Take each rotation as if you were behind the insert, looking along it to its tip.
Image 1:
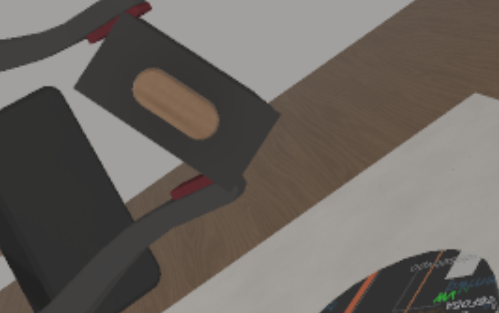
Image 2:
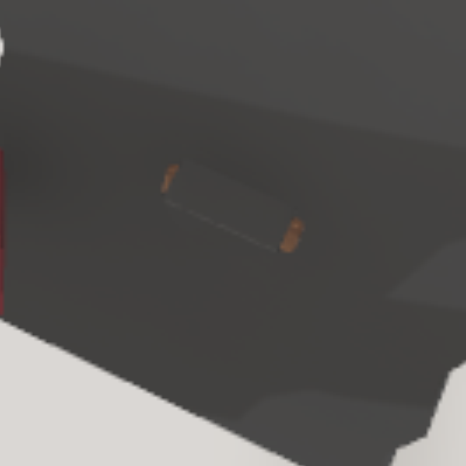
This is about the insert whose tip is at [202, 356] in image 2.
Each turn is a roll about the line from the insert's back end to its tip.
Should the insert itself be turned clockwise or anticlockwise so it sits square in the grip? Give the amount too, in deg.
anticlockwise, 28°
